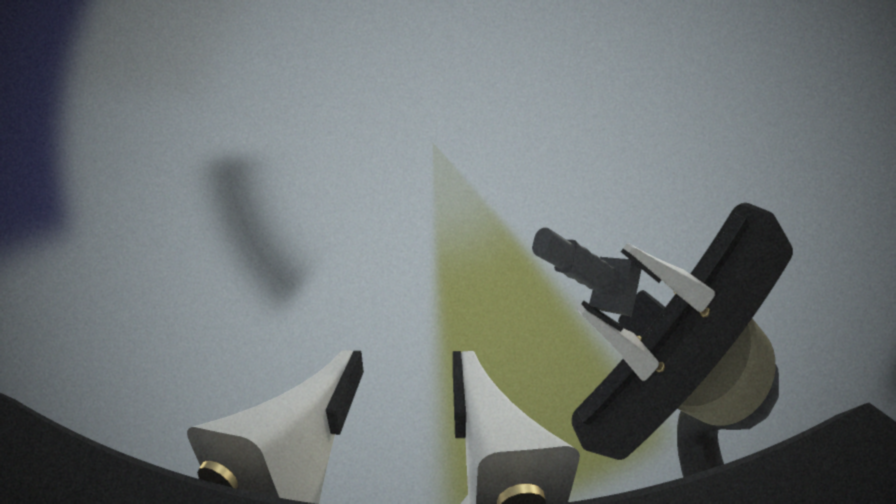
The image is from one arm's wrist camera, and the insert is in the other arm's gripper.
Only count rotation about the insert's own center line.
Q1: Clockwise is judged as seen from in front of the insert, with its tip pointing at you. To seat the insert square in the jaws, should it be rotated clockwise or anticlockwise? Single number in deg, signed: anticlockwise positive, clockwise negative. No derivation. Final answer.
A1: -28.9
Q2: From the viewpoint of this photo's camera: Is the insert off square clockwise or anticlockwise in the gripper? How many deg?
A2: 28.9° anticlockwise
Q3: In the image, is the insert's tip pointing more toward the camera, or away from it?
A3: Toward
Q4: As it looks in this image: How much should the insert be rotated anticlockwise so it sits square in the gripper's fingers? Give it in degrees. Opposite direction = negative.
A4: -28.9
